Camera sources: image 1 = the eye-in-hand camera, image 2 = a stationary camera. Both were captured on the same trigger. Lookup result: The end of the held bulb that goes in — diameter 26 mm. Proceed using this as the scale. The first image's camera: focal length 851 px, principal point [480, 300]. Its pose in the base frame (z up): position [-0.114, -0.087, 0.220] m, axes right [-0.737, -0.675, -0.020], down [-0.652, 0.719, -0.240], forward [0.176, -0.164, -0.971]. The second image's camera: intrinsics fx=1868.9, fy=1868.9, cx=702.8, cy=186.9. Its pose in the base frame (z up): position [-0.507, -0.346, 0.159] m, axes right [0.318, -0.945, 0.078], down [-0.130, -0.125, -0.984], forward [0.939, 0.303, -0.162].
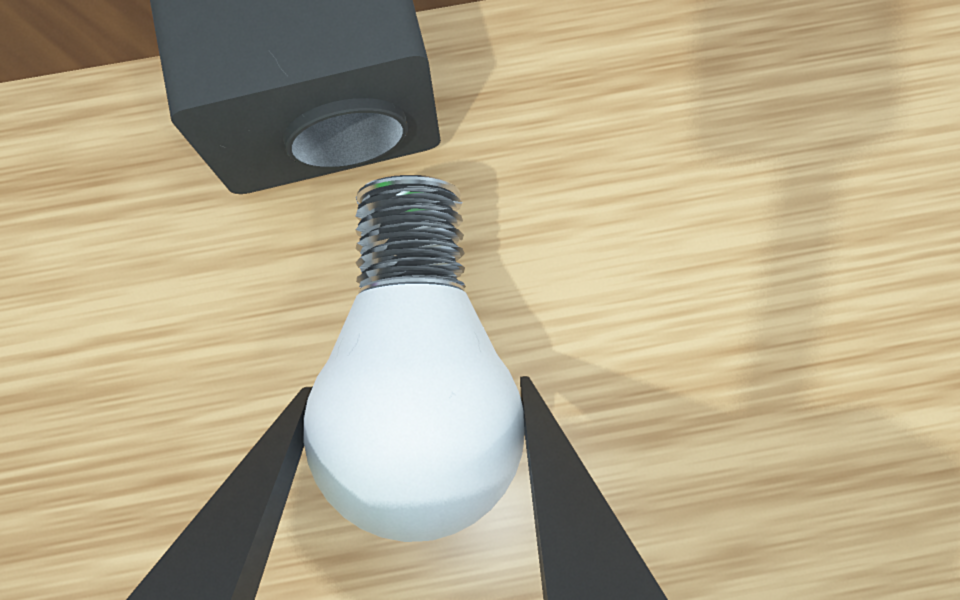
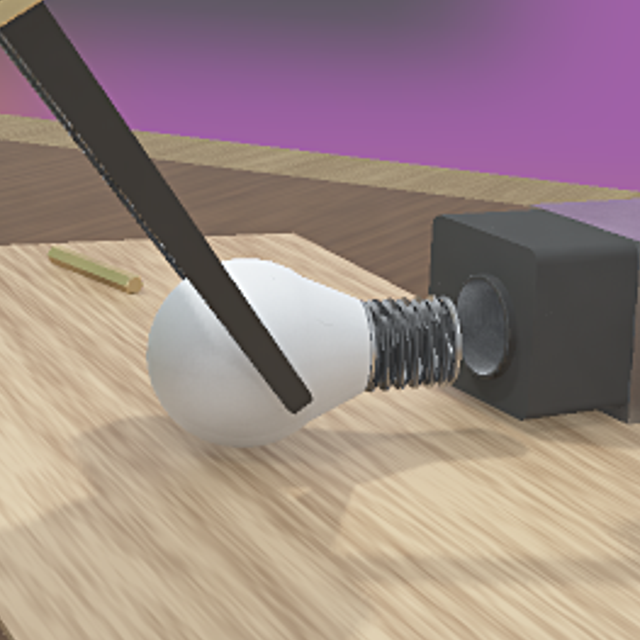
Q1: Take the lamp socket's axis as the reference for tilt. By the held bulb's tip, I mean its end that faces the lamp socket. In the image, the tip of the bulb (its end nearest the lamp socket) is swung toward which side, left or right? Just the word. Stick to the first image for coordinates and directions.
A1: right
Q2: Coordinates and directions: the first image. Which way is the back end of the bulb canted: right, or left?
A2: It's canted left.
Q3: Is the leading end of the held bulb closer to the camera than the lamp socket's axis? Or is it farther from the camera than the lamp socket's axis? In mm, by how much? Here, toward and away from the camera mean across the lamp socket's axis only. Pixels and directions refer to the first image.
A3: 0.8 mm closer
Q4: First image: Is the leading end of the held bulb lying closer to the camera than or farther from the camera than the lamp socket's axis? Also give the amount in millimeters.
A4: 0.8 mm closer
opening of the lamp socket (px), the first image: [347, 141]
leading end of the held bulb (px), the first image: [408, 192]
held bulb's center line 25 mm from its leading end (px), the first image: [411, 293]
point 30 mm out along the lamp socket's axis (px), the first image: [373, 254]
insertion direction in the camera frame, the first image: [-0.24, -0.94, 0.24]
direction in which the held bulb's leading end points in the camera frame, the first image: [-0.05, -0.97, 0.23]
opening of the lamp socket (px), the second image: [479, 327]
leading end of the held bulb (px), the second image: [448, 340]
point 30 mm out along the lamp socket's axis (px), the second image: [387, 336]
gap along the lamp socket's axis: 17.1 mm
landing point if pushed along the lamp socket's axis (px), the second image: [501, 335]
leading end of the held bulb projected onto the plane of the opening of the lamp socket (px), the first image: [393, 129]
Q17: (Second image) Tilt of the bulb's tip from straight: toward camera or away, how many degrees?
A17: Toward, 11°
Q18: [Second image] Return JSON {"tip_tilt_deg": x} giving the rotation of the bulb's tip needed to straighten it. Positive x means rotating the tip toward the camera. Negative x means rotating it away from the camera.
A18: {"tip_tilt_deg": -11}
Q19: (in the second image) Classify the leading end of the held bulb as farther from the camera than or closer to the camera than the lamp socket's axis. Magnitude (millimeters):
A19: 11.1 mm closer
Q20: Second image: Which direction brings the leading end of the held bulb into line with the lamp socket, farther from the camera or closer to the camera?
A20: farther
